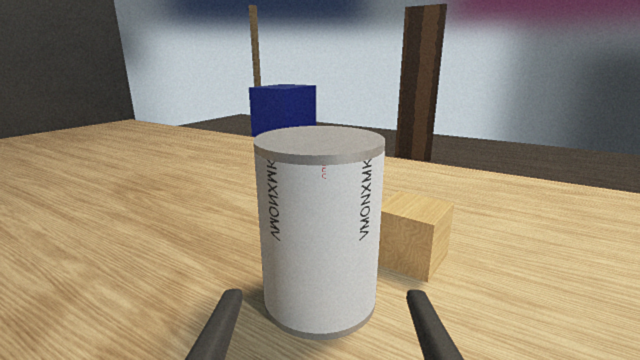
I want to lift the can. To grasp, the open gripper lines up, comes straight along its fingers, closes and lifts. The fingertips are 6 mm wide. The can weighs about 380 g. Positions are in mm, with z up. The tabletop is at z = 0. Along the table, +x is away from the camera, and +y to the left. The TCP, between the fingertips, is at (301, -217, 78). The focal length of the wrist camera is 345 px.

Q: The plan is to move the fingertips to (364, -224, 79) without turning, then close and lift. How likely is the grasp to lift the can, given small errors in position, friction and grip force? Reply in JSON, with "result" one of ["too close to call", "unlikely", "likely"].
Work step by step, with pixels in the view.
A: Open fingertips: (281, 211) and (390, 211)
Their height above the table: 79 mm
Way in: clear.
The fingers overlap it by 4 mm from their tips.
They only catch its edge, so the first finger pushes it aside.
Answer: {"result": "unlikely"}

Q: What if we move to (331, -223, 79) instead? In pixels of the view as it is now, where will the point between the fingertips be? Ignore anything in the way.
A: (336, 245)

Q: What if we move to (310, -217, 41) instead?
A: (324, 355)

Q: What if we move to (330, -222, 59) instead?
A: (332, 287)
